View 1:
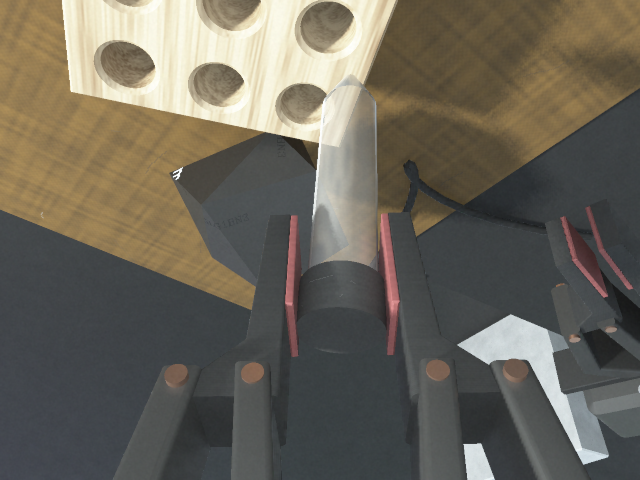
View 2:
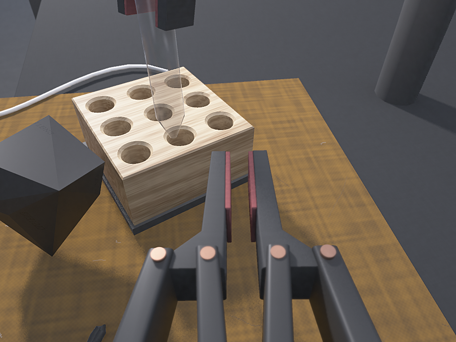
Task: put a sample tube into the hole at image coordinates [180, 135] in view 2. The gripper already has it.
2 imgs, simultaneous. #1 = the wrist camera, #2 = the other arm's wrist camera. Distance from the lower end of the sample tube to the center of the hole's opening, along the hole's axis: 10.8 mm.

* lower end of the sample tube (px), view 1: [350, 79]
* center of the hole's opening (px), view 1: [328, 31]
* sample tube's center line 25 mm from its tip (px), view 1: [348, 123]
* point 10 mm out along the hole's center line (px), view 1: [328, 46]
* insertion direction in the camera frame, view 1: [0.00, -0.78, 0.62]
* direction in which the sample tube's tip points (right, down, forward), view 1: [0.06, -0.78, 0.63]
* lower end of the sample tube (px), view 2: [173, 136]
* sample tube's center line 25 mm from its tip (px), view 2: [168, 104]
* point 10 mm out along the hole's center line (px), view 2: [179, 124]
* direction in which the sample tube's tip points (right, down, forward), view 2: [0.02, 0.75, 0.66]
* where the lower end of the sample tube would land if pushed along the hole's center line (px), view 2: [174, 148]
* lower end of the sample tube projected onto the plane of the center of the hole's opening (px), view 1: [349, 62]

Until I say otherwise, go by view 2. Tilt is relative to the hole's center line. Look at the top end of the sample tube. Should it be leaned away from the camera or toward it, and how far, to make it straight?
Toward the camera, 2.8 degrees

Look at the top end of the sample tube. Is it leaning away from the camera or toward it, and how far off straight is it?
Away from the camera, 2.8 degrees

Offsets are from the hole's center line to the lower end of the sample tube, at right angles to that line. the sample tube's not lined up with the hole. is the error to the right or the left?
to the left

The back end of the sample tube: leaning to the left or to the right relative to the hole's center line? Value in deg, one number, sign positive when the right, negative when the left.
-1.9

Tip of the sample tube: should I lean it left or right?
Left.

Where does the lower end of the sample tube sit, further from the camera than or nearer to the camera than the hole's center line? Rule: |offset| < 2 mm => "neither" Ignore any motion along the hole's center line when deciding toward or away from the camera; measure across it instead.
nearer

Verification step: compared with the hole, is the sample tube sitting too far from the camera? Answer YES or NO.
NO

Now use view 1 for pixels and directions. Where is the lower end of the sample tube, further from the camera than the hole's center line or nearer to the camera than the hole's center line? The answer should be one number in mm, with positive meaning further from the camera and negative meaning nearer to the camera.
13.4

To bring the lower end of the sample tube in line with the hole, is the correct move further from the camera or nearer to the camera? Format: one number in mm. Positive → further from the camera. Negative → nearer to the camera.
-13.4
